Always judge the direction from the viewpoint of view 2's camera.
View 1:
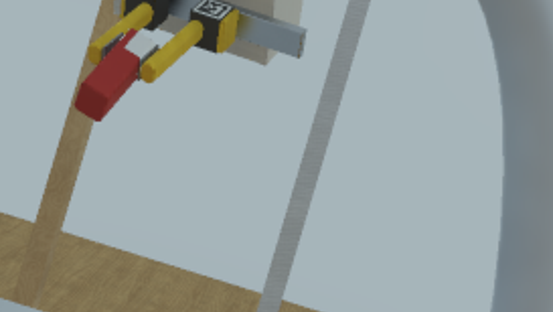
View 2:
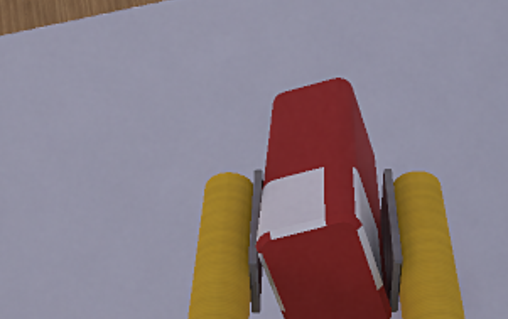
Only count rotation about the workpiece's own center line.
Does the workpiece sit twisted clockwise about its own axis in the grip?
no
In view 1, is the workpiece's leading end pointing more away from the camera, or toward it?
toward
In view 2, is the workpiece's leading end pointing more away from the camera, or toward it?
away
